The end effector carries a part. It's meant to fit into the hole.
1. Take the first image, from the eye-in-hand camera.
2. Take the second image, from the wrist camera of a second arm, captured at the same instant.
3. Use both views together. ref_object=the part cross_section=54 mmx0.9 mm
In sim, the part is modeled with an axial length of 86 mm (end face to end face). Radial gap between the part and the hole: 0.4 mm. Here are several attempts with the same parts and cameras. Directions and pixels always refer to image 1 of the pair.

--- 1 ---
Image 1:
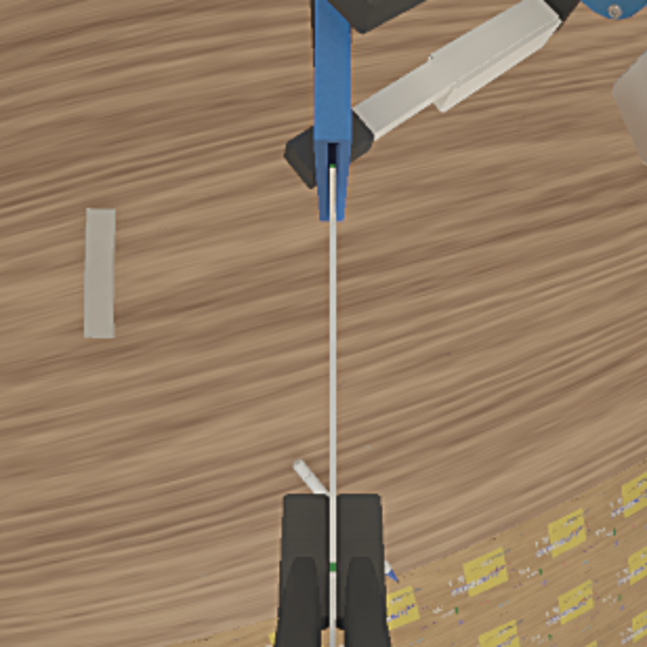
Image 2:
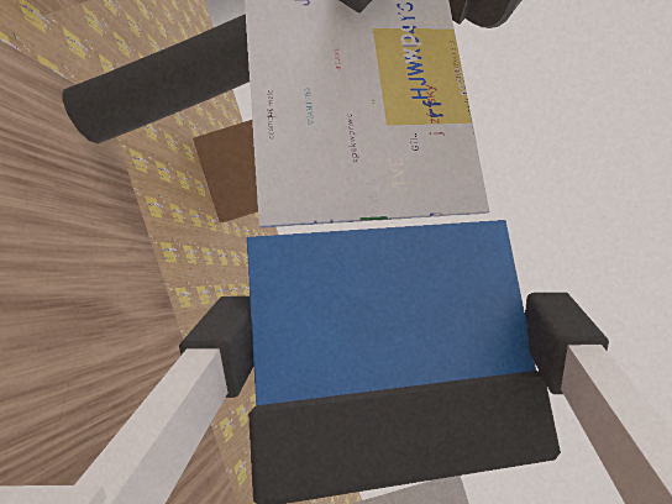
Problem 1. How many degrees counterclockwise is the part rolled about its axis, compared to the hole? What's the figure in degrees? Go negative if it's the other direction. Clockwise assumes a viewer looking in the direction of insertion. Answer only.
0

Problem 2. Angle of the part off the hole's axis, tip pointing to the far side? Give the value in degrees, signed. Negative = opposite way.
0

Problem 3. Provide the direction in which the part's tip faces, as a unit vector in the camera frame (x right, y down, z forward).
[0.00, -0.98, 0.20]

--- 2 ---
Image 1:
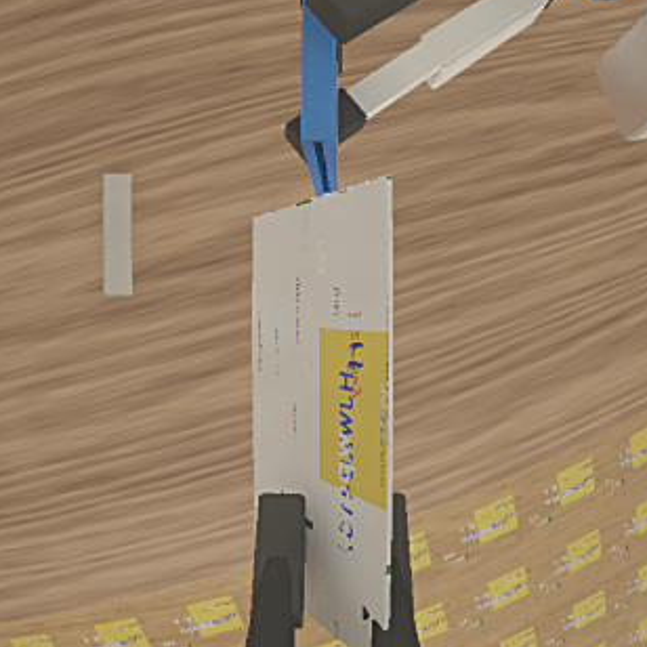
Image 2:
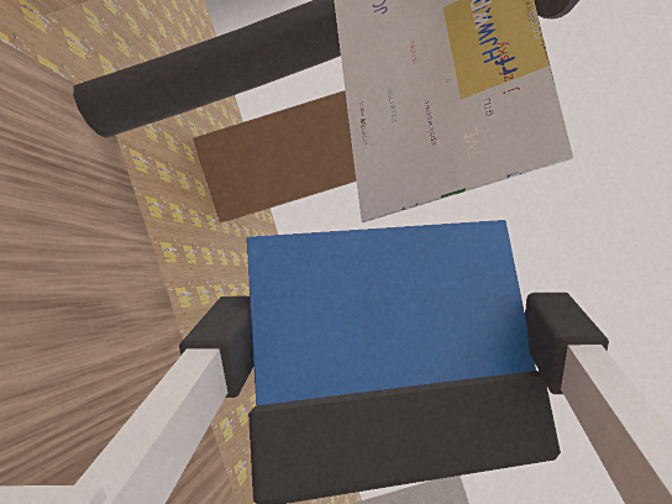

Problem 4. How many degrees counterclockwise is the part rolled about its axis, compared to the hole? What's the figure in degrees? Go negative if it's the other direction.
-31

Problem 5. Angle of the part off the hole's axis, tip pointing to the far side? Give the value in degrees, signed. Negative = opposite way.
0

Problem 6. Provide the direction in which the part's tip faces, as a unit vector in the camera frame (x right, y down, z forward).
[0.00, -0.99, 0.11]

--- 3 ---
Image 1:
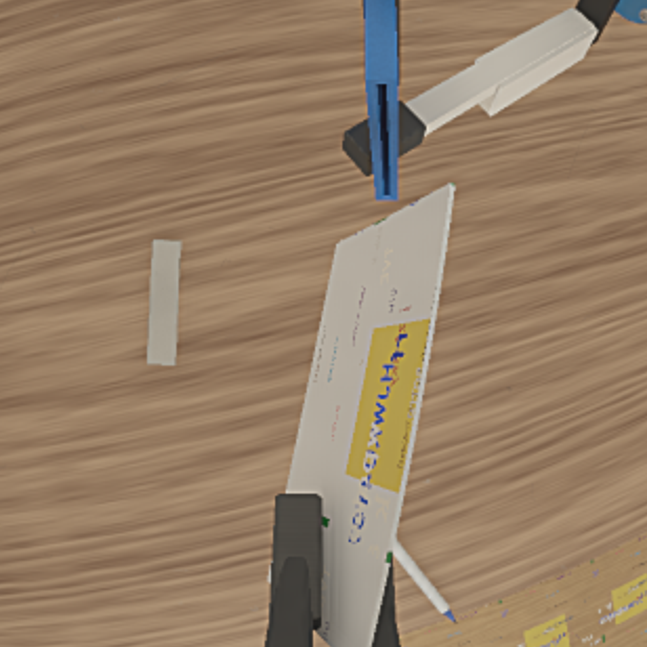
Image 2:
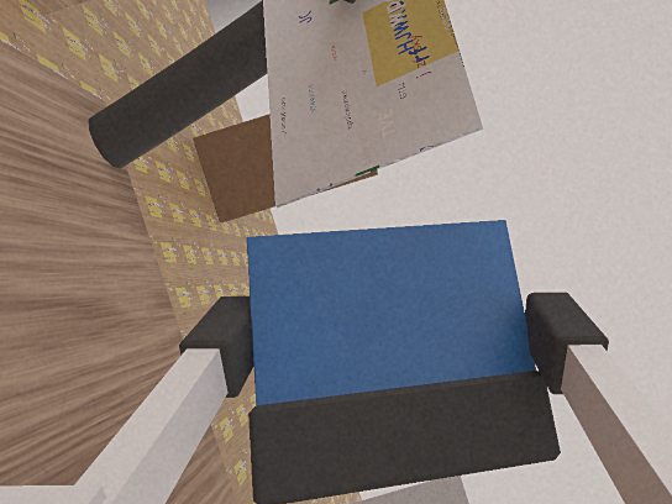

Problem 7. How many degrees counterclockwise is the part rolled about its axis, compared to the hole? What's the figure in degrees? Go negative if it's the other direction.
-28

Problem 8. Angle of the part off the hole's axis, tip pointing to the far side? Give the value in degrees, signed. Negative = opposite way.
0

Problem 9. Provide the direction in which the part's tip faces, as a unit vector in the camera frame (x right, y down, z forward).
[0.19, -0.94, 0.30]

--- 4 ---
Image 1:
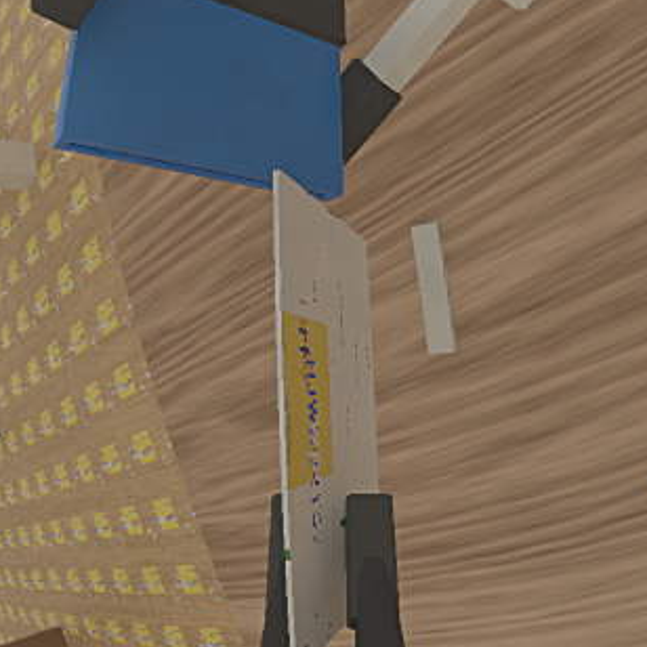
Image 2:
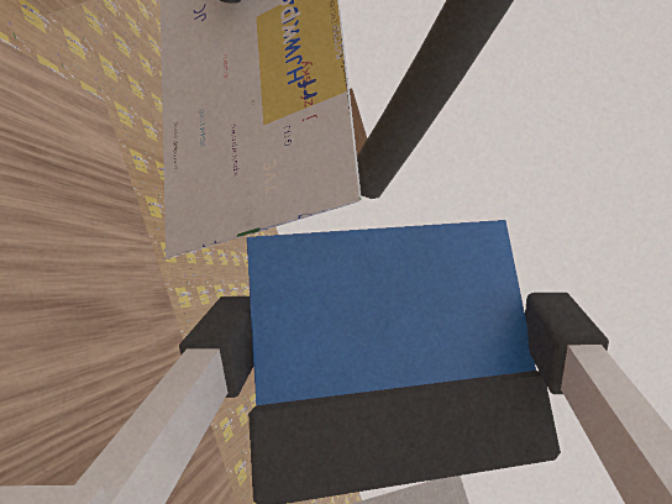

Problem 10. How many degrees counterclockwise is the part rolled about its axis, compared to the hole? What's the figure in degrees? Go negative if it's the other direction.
-32

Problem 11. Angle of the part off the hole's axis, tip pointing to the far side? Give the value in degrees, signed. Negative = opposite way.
2

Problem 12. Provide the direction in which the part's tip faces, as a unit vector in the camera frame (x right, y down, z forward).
[-0.04, -0.96, 0.27]
